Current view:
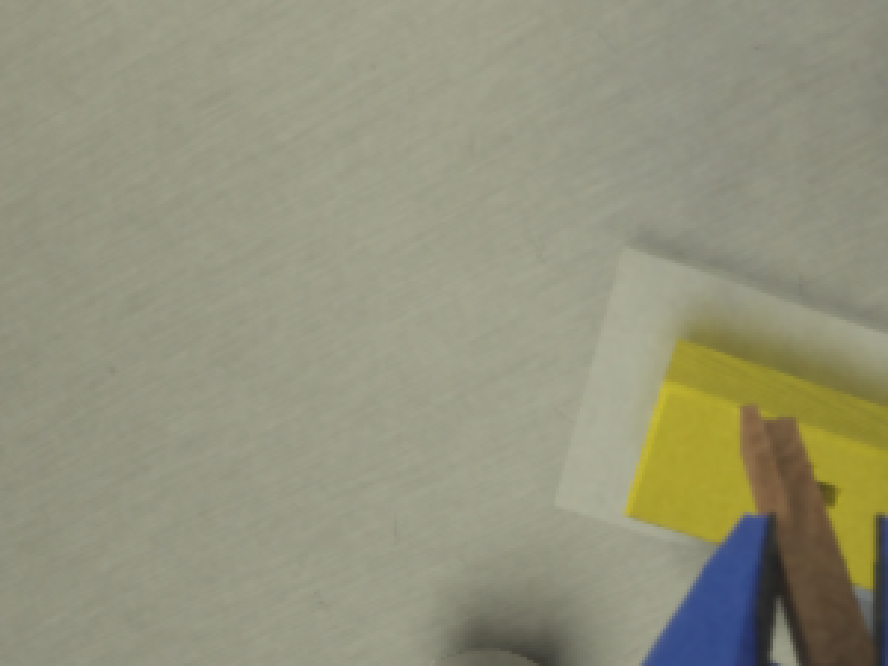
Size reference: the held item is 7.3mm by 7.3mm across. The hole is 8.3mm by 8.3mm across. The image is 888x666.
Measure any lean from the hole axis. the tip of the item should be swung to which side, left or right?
right

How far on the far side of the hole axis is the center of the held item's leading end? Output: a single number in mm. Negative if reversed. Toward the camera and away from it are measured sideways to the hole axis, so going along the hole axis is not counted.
-17.2

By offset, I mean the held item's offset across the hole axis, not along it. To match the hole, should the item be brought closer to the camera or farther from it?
Farther

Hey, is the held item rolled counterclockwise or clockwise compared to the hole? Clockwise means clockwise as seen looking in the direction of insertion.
counterclockwise

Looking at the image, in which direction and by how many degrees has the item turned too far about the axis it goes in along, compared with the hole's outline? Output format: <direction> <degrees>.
counterclockwise 19

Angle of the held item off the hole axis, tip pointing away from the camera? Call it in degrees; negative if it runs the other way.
-6
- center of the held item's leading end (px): (767, 427)
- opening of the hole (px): (812, 491)
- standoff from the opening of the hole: 16.6 mm
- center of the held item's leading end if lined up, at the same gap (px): (808, 545)
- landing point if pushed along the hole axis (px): (773, 380)
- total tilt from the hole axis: 14 degrees
